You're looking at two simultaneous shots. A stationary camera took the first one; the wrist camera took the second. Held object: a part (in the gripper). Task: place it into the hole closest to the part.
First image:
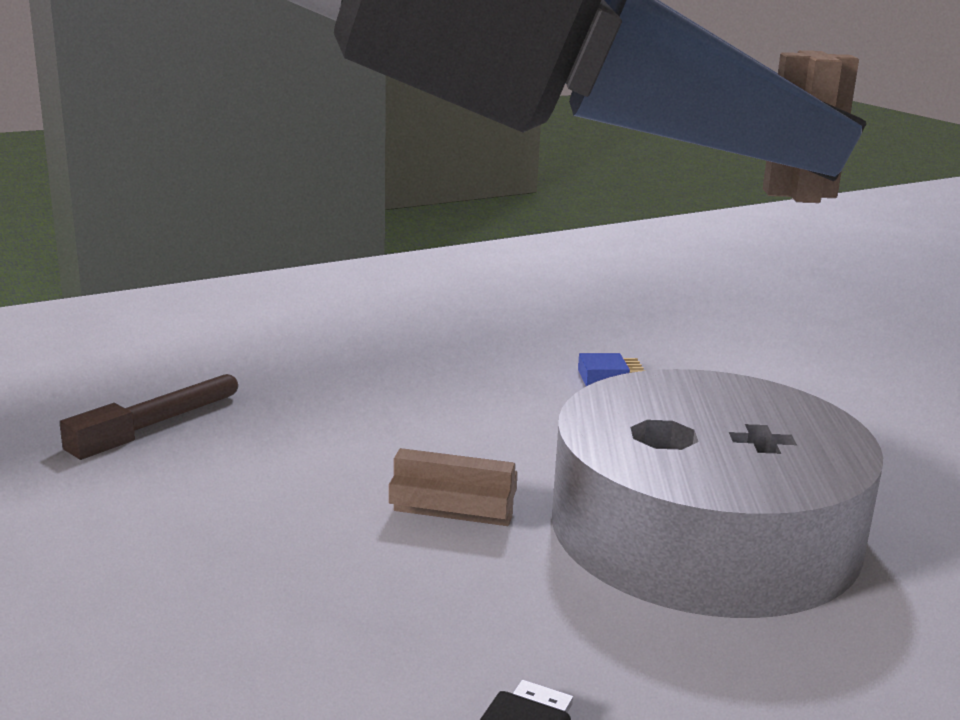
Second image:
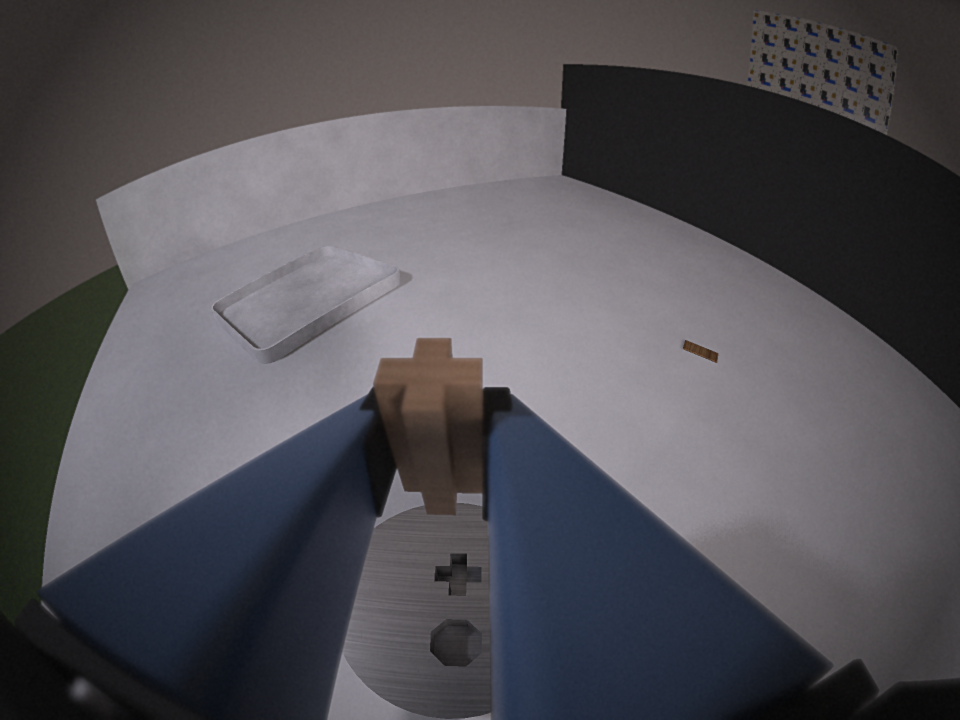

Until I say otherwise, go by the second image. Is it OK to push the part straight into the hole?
Yes. It's lined up and straight, so push it straight in.

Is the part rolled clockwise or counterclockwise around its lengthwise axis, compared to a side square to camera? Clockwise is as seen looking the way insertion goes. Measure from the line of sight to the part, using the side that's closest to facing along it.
Clockwise

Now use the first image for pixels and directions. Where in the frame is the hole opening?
(762, 438)

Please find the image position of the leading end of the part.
(799, 194)

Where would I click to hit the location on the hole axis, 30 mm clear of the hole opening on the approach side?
(775, 352)

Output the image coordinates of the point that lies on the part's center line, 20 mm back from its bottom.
(809, 126)

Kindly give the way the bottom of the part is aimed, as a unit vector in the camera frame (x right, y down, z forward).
[-0.03, 0.92, 0.38]

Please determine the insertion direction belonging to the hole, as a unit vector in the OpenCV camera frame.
[-0.04, 0.92, 0.39]

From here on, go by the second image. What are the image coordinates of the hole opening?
(457, 574)

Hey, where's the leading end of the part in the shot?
(443, 481)

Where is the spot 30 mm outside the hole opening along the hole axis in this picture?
(454, 550)

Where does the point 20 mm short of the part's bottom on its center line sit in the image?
(437, 435)

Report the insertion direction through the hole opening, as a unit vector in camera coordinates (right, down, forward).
[0.00, 0.76, 0.65]

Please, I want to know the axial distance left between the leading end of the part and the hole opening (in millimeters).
80 mm

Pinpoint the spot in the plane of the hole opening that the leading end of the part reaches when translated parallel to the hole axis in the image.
(458, 574)

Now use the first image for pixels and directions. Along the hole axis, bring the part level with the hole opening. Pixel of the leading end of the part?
(762, 438)
